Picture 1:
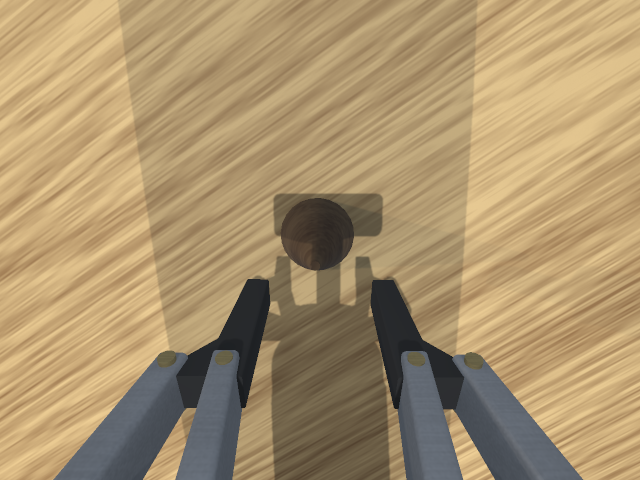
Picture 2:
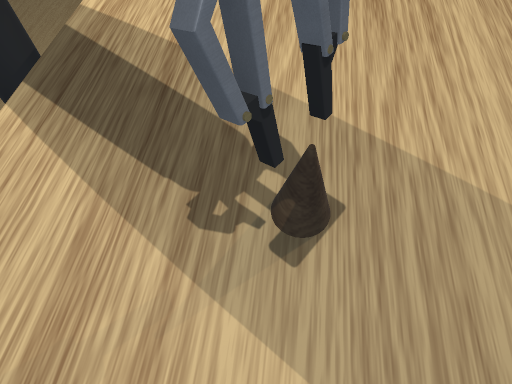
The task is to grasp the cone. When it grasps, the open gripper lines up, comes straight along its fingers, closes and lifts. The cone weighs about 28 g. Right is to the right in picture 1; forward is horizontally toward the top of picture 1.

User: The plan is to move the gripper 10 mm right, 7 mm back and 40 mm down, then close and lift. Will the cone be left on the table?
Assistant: Yes.

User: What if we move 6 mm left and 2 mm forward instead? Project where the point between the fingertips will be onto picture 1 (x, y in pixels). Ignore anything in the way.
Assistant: [306, 287]

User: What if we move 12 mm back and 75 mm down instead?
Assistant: [320, 270]

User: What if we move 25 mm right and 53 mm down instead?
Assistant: [365, 260]

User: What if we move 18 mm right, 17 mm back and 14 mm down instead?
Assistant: [361, 318]

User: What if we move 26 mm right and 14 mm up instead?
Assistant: [394, 305]

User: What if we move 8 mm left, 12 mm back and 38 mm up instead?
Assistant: [293, 380]

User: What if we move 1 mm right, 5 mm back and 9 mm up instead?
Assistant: [321, 314]
